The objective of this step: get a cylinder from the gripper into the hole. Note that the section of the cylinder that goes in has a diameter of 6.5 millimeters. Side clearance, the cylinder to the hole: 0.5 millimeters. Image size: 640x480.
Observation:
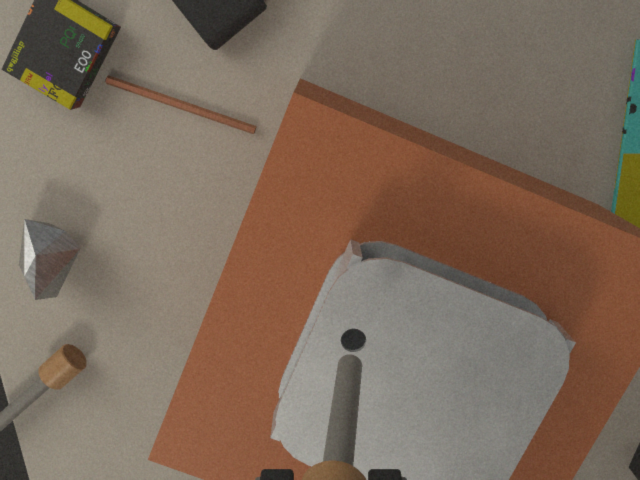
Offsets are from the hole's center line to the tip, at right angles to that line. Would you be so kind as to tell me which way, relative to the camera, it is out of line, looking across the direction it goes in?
Toward the camera
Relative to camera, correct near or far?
Far
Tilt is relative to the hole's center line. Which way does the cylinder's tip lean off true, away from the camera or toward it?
Toward
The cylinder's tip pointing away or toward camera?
toward
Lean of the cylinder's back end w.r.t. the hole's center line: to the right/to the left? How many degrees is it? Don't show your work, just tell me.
Left, 7 degrees
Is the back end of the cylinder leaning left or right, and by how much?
Left, 7°
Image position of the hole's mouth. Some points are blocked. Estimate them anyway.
(353, 340)
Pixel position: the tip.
(350, 365)
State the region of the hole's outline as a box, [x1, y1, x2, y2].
[340, 328, 366, 352]
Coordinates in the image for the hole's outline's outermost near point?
(352, 328)
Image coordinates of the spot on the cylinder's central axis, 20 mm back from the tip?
(344, 408)
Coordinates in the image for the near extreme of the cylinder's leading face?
(348, 354)
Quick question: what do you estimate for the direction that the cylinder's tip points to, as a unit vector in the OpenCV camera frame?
[0.11, -0.34, 0.94]
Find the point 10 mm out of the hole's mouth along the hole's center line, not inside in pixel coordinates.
(355, 355)
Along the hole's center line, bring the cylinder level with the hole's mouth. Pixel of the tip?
(347, 335)
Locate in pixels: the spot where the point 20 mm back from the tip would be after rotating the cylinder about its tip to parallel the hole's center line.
(353, 403)
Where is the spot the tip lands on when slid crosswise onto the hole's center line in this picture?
(357, 370)
